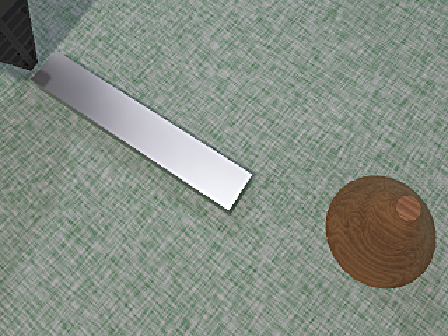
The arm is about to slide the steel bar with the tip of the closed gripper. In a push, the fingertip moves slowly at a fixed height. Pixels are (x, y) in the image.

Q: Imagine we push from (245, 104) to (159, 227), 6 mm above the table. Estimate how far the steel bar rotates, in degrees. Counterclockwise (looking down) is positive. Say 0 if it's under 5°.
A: -38
